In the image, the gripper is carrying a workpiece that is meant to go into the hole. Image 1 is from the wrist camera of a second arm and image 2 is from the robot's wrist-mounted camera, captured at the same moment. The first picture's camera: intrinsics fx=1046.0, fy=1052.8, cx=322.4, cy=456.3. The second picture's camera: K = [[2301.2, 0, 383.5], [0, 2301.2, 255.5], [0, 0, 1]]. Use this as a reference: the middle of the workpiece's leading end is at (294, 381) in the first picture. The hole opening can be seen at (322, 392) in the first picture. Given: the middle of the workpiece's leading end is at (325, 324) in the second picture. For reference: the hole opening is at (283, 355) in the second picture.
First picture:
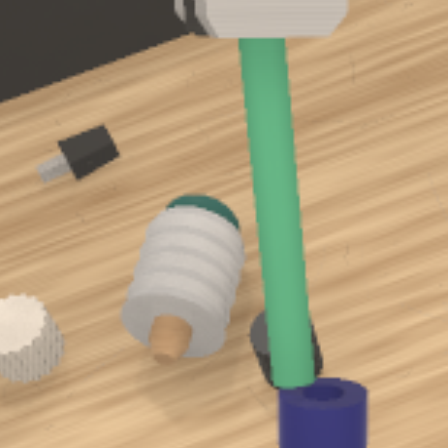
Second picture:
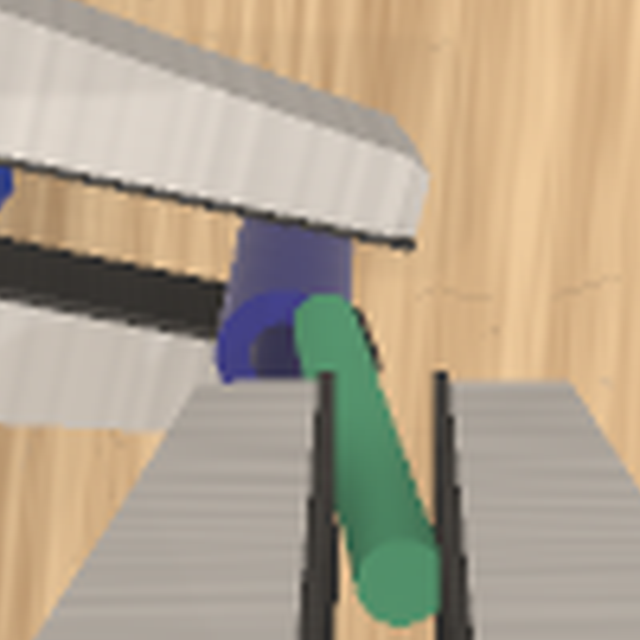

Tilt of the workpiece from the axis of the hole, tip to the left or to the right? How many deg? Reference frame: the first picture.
5° right

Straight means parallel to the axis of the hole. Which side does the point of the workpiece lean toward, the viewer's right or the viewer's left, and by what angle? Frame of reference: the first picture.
The viewer's right, 5°

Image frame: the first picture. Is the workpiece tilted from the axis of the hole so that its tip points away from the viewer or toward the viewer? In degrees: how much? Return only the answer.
4° toward
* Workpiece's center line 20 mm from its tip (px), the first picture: (275, 180)
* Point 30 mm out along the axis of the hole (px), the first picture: (322, 75)
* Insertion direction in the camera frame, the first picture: [0.00, 0.91, 0.41]
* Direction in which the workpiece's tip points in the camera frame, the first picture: [0.08, 0.94, 0.33]
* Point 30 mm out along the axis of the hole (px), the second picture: (263, 536)
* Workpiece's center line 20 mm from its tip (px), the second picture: (351, 412)
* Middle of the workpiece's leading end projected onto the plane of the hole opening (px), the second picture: (325, 322)
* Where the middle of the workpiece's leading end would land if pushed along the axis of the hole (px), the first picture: (294, 385)
